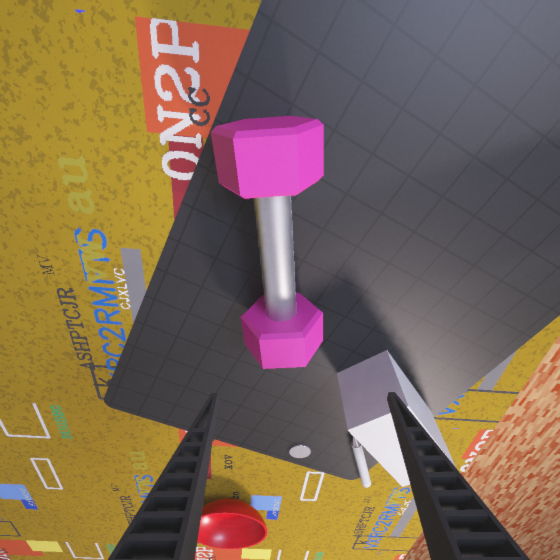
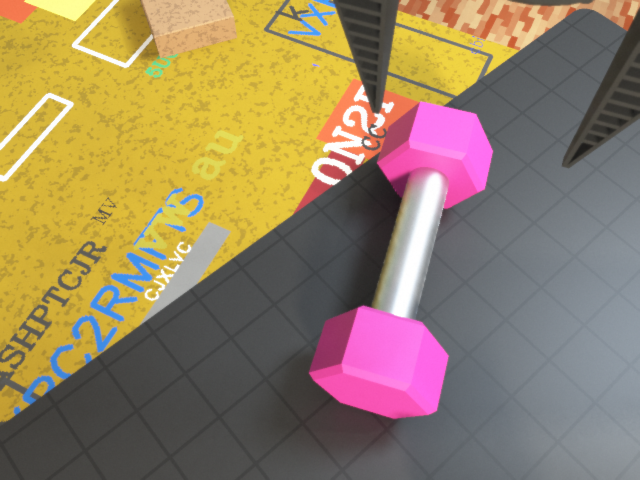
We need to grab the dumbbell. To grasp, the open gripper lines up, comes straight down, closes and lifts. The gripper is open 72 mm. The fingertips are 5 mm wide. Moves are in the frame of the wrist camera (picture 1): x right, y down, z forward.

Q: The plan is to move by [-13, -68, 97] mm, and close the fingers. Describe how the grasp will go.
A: It's held firmly, and lifts cleanly.

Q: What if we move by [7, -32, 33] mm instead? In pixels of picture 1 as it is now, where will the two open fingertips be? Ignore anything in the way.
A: [242, 313] and [379, 312]

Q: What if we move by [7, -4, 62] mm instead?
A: [248, 355] and [366, 354]

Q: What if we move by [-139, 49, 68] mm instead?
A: [15, 437] and [130, 437]

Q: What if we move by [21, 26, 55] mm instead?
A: [270, 408] and [393, 407]
